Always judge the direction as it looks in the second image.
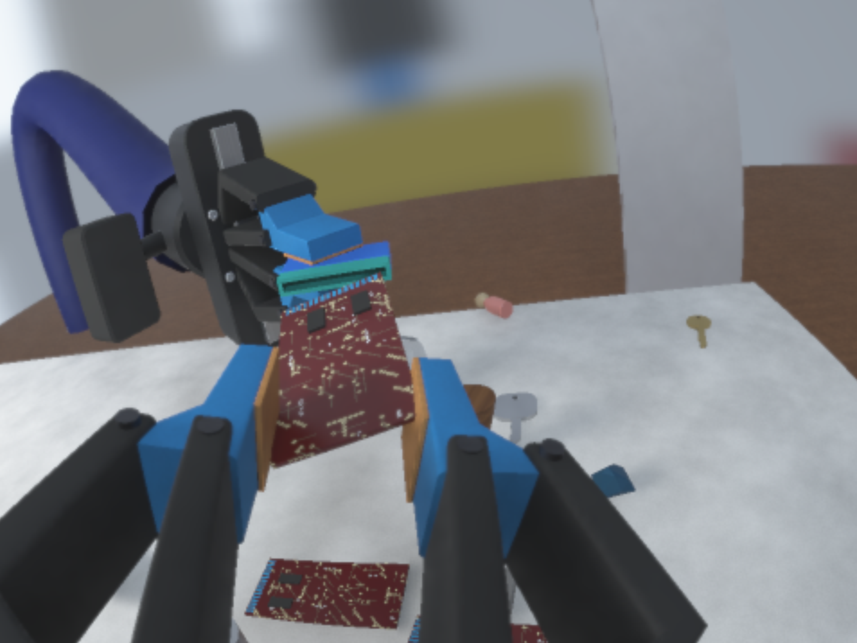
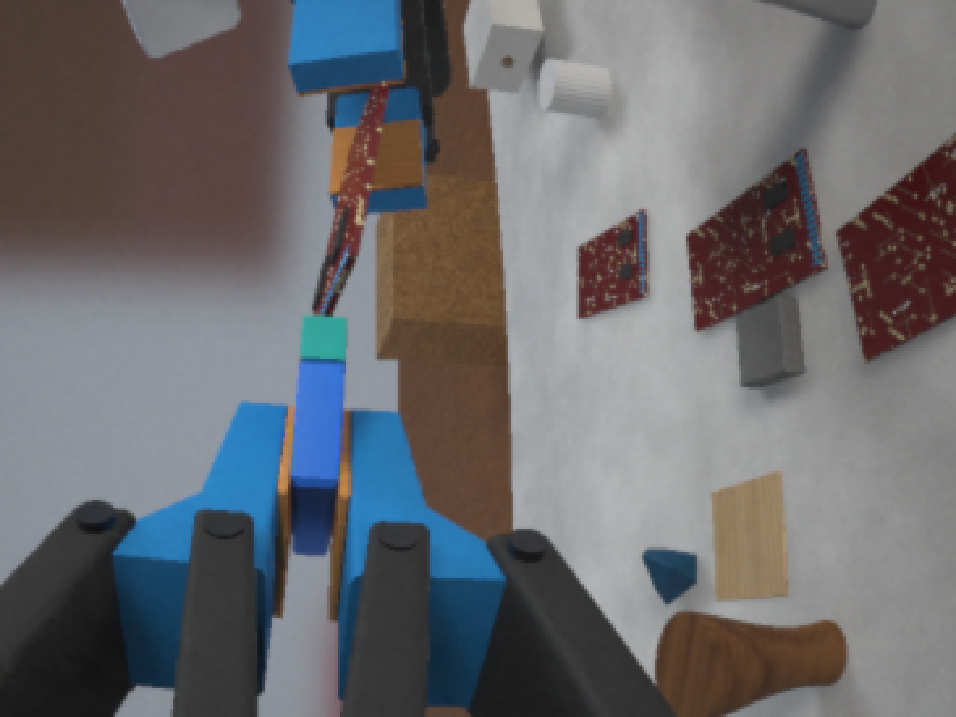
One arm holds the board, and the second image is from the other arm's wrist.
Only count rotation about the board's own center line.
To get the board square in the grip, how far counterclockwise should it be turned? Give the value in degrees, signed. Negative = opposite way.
26
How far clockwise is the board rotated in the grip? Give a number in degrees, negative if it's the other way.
26
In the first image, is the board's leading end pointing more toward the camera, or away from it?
away
